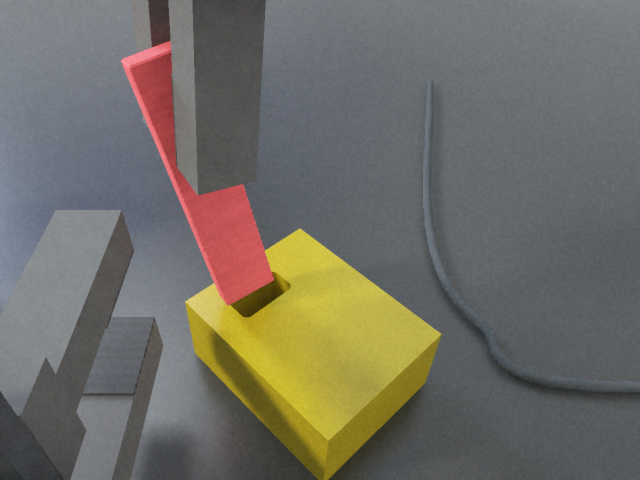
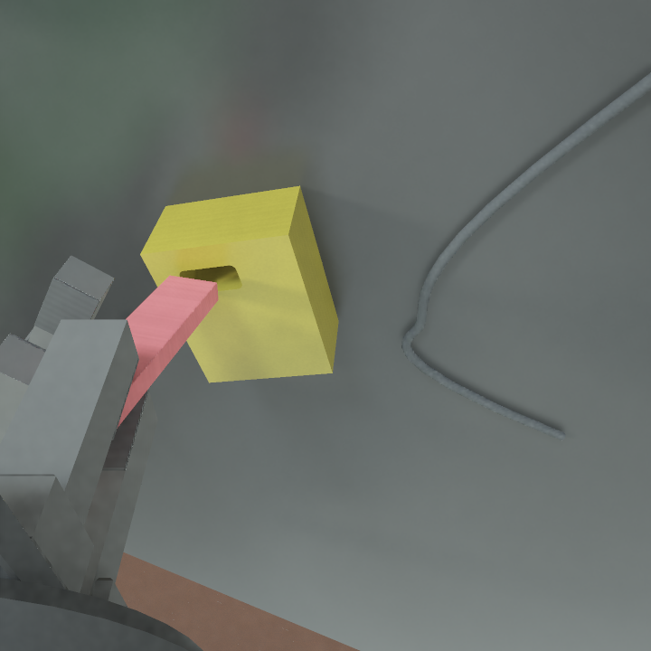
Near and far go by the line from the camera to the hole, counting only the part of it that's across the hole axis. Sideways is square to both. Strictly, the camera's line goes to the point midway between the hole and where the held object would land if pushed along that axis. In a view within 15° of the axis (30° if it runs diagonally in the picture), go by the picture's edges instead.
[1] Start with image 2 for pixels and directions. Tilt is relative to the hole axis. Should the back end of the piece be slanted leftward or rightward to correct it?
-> It should be slanted rightward.
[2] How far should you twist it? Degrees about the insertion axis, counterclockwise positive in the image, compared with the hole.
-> +13
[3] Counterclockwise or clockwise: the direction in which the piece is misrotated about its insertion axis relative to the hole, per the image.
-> clockwise
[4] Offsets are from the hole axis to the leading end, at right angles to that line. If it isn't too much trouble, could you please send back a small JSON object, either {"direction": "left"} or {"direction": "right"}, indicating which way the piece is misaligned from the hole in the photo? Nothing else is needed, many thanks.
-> {"direction": "left"}
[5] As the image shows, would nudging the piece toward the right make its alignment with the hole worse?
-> No
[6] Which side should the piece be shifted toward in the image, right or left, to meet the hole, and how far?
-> Right, 4.0 mm
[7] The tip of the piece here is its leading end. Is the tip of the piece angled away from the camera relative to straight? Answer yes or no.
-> yes
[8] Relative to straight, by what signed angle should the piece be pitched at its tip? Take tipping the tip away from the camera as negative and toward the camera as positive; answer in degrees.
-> +7°
